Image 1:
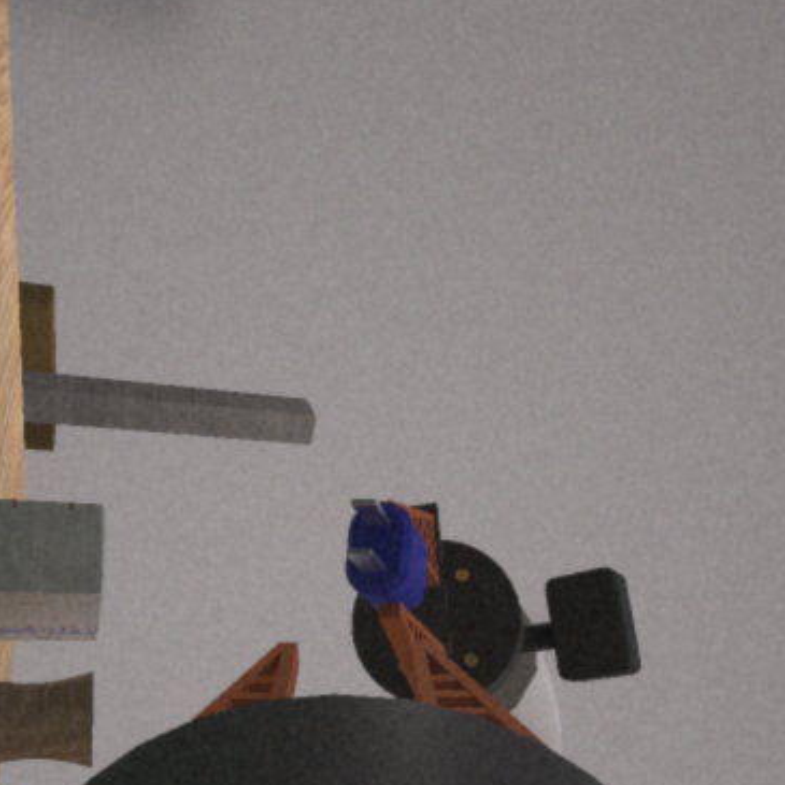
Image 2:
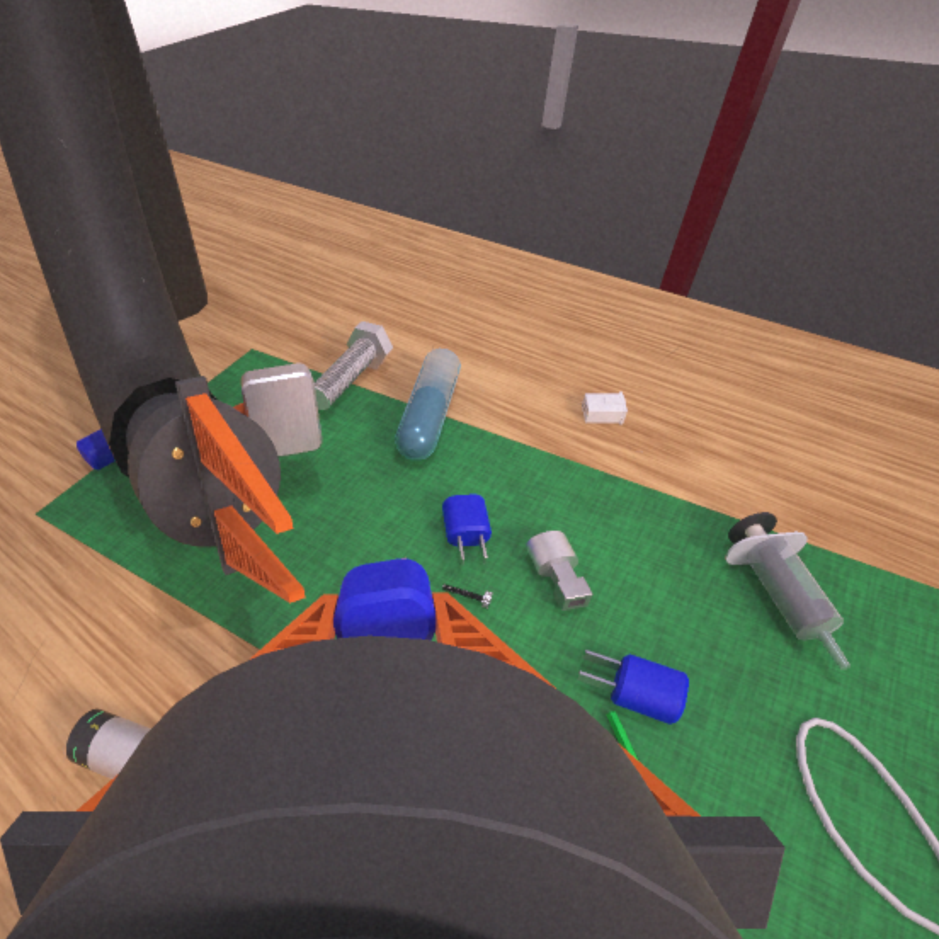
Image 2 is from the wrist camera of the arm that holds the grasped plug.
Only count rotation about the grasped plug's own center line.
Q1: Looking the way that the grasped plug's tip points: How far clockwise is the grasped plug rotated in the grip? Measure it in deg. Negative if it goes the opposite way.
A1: -9
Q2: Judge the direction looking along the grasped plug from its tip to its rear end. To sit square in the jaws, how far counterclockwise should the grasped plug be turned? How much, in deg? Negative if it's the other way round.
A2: 9
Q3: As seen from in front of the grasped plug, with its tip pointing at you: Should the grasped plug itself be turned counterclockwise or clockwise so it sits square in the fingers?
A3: counterclockwise
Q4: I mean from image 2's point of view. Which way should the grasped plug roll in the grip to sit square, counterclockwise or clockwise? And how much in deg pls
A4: clockwise, 9 degrees
